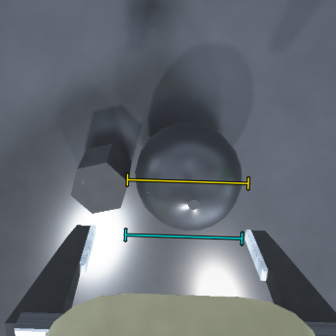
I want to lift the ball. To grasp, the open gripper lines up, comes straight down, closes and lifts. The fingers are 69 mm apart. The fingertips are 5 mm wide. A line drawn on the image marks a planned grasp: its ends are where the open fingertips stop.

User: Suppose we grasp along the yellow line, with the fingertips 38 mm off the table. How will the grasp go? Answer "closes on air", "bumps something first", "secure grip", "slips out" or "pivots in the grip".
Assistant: secure grip
